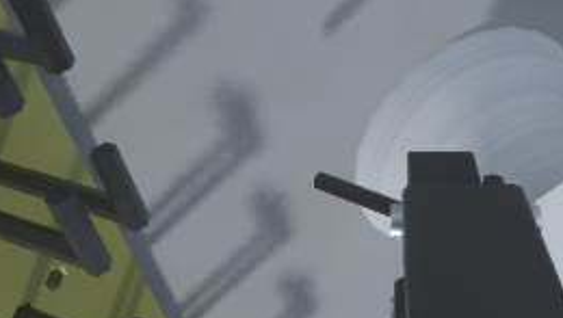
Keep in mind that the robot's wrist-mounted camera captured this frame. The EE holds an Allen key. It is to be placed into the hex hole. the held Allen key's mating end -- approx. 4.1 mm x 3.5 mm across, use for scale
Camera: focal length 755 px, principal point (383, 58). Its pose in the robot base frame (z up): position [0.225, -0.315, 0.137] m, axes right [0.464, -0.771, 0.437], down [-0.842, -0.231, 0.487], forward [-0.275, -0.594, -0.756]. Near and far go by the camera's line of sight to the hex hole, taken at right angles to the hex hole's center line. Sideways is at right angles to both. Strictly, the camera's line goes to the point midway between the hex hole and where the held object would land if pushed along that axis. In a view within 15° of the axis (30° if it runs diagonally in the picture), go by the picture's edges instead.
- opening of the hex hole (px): (56, 279)
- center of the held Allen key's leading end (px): (318, 179)
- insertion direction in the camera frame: [-0.90, -0.15, 0.41]
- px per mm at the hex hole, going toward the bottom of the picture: 5.4
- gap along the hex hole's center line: 40.6 mm
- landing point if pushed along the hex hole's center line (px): (166, 141)
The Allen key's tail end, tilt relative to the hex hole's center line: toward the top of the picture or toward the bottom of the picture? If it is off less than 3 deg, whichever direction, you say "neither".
down
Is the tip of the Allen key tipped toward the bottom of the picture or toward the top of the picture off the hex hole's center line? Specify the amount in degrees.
6 deg up
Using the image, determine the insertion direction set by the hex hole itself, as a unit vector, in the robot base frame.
[-0.40, 0.48, -0.78]
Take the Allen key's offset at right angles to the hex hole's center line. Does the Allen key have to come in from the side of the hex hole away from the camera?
Yes
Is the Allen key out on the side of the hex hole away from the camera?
Yes
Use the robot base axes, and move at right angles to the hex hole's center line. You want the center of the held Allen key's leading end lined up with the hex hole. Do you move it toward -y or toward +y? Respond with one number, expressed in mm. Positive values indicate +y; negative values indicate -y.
20.0
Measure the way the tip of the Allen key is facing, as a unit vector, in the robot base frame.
[-0.33, 0.41, -0.85]
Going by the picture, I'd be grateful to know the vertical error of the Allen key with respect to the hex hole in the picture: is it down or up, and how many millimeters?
Up, 33.7 mm
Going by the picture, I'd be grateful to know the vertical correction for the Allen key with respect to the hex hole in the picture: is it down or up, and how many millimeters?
Down, 33.7 mm
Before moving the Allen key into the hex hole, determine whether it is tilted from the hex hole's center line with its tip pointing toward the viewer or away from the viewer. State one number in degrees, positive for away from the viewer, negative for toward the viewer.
3
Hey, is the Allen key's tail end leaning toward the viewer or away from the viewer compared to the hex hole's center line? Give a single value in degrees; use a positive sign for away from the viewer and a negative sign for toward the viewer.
-3
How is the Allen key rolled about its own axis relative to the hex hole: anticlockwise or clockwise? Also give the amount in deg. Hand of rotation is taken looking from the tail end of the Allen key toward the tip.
Can't tell exactly from this view: somewhere between 43 deg clockwise and 8 deg clockwise. A closer look or another angle would help.
